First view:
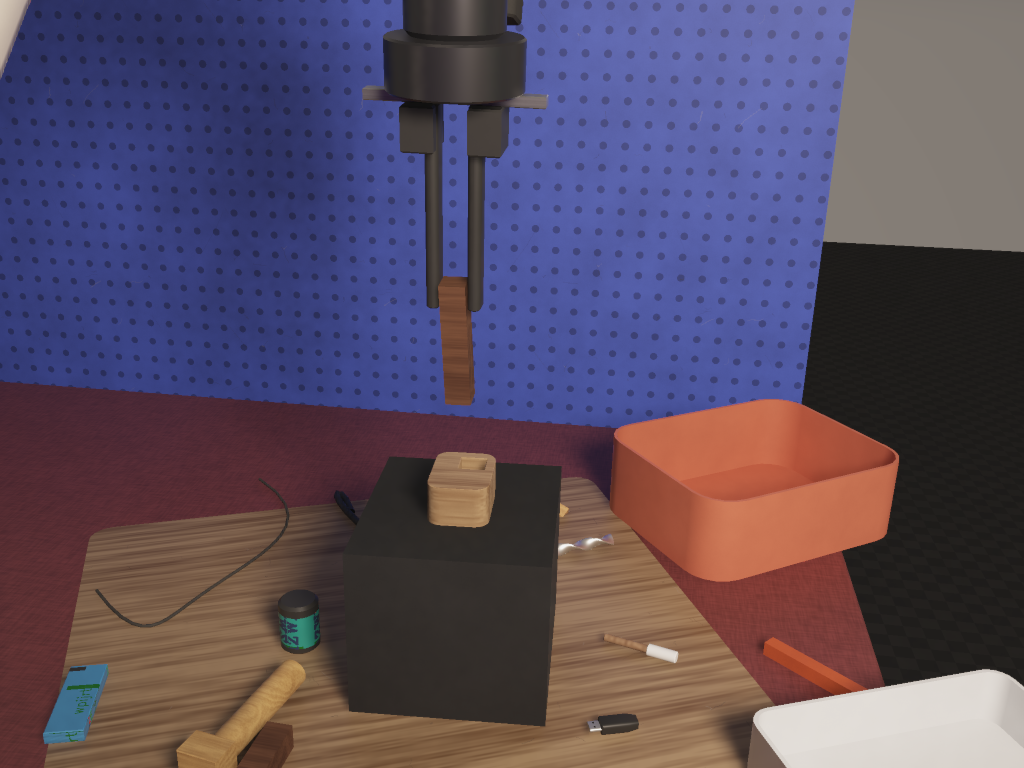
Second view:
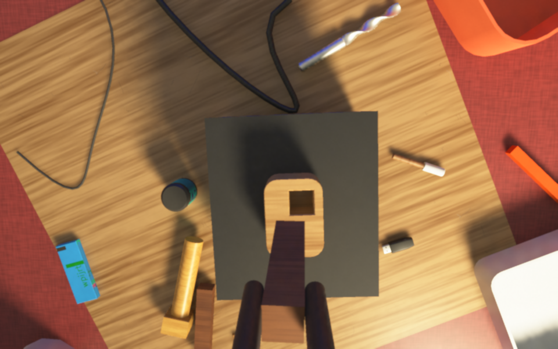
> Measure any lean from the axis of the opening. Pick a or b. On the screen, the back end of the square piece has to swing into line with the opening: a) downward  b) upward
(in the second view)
b
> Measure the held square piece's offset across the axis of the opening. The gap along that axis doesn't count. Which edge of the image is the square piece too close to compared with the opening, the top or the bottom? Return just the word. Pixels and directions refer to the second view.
bottom
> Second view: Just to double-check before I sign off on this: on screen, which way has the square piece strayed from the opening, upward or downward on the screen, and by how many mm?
Downward, 7 mm
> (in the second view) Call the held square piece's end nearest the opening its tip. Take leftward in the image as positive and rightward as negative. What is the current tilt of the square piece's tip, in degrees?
-1.6°
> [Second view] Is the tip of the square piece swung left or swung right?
It's swung right.
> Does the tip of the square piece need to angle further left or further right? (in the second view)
Further left
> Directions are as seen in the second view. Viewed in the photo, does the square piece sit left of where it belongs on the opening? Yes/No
Yes
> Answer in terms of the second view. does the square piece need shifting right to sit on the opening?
yes
